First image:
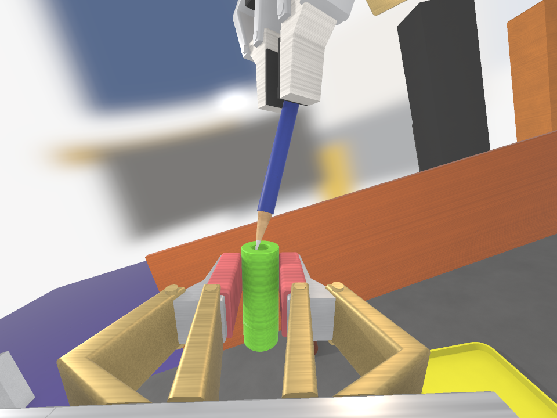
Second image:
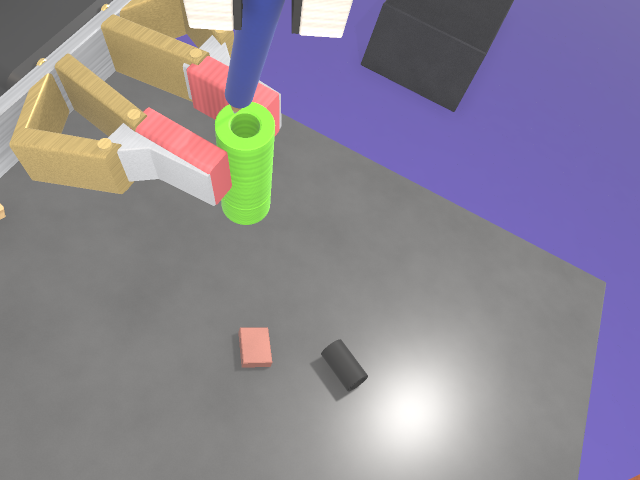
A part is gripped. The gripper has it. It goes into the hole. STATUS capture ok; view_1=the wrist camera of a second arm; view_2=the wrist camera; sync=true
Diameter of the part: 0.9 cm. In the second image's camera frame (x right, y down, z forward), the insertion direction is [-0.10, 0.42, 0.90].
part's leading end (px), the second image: [234, 112]
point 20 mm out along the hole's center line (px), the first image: [260, 210]

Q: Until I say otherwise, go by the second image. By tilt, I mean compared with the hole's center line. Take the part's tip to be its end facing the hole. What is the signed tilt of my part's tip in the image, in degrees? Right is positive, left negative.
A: -5°

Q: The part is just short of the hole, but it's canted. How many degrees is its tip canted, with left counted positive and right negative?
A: +5°
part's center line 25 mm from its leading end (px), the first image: [267, 203]

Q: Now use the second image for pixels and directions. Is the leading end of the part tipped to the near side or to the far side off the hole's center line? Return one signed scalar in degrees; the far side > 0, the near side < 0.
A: 21

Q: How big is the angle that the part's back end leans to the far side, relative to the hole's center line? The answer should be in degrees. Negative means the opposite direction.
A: -21
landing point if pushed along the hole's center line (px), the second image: [234, 112]

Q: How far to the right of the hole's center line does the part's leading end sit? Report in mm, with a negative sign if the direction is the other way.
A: -3

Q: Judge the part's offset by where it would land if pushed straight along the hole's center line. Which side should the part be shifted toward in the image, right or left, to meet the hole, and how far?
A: Right, 3 mm
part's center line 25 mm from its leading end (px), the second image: [240, 89]
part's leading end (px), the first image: [256, 249]
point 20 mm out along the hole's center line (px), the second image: [244, 86]

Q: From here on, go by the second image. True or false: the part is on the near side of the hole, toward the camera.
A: False
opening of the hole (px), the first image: [260, 246]
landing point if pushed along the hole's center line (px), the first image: [256, 250]
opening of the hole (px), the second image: [245, 124]
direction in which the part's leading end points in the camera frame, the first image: [-0.23, 0.97, -0.12]

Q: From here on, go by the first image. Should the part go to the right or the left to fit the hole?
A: It should go to the right.

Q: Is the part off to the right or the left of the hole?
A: It's off to the left.

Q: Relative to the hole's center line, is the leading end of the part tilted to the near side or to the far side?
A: near side

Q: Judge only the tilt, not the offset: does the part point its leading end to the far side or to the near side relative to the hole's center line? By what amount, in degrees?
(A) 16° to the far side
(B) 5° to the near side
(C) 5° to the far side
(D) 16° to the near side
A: D
